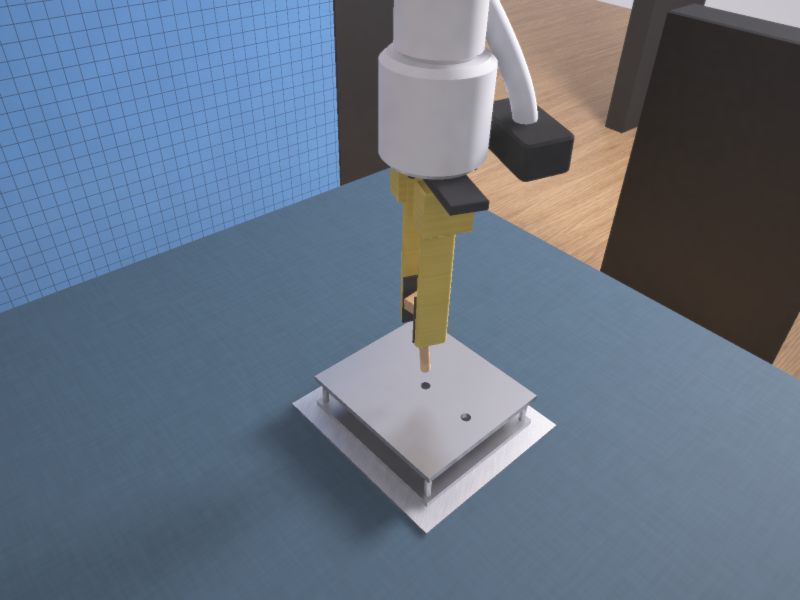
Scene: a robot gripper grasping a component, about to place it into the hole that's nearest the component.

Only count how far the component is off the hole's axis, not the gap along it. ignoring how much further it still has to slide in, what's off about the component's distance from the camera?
it's too close
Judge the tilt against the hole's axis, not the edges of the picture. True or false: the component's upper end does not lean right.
true
